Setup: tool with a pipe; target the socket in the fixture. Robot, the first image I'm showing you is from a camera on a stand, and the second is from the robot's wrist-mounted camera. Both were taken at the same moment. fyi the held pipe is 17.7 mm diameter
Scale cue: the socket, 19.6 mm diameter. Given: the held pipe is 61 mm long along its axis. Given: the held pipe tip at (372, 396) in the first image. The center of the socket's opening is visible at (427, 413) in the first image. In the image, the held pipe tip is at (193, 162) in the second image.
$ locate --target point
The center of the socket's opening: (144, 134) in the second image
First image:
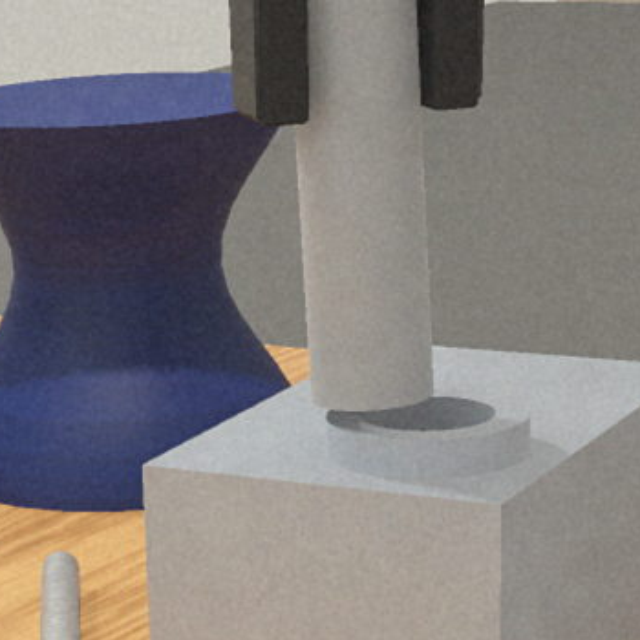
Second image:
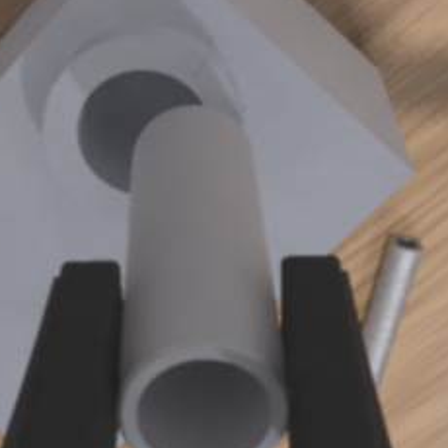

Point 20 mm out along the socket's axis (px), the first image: (427, 277)
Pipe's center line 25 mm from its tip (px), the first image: (363, 225)
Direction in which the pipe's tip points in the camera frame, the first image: [0.11, 0.94, 0.32]
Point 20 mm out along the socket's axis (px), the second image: (135, 192)
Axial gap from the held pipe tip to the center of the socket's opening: 2.6 mm
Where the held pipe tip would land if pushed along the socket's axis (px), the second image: (194, 155)
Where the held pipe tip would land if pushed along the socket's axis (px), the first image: (372, 412)
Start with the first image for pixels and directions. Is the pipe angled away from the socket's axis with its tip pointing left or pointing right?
Right
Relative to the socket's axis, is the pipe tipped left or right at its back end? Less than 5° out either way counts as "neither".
neither
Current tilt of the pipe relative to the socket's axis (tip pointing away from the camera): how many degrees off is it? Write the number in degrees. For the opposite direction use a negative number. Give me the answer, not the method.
-1
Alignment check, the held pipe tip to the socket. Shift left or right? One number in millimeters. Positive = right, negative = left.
+7.9
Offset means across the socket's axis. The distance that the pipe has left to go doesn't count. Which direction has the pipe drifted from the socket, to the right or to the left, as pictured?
It has drifted to the left.
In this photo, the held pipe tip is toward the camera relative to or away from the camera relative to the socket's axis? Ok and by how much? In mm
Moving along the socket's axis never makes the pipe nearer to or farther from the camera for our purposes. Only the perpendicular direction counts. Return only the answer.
Away, 0.9 mm
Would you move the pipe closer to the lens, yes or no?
Yes
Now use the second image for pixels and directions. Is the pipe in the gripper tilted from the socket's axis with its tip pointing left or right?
Left
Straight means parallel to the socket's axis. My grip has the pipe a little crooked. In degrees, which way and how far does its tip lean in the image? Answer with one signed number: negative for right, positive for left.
2°
